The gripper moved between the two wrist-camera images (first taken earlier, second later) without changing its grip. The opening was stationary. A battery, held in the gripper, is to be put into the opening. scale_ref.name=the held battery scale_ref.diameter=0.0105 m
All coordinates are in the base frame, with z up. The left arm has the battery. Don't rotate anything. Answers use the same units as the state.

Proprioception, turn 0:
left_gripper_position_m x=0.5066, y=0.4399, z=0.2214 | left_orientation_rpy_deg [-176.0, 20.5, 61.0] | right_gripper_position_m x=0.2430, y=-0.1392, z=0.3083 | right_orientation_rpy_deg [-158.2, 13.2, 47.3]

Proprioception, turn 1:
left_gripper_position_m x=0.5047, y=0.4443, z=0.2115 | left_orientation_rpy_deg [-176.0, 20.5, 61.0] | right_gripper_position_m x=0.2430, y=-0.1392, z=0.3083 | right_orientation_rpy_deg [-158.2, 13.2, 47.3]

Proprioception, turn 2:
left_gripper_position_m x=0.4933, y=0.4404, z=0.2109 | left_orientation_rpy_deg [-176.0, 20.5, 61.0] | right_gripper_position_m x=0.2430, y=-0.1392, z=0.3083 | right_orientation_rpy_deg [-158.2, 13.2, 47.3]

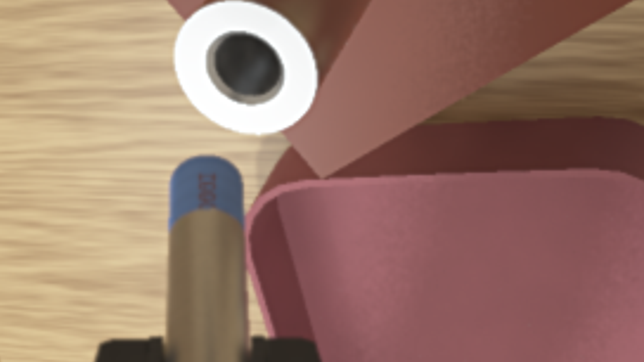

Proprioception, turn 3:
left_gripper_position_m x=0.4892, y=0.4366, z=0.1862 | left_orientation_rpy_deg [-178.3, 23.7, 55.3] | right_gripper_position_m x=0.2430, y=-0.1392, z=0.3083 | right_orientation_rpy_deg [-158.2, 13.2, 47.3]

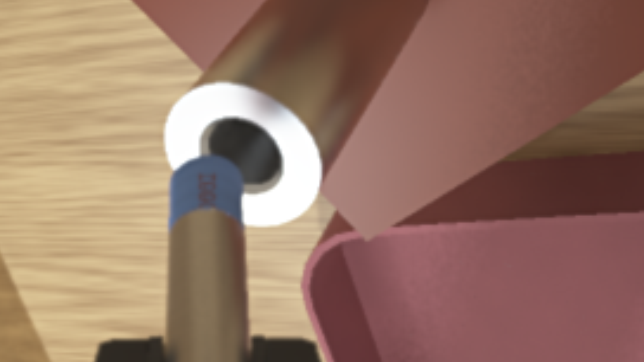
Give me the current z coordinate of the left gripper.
0.1862 m

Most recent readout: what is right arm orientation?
[-158.2, 13.2, 47.3]

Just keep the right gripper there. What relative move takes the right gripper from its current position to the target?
x=0.0000, y=0.0000, z=0.0000

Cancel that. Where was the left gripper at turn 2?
x=0.4933, y=0.4404, z=0.2109
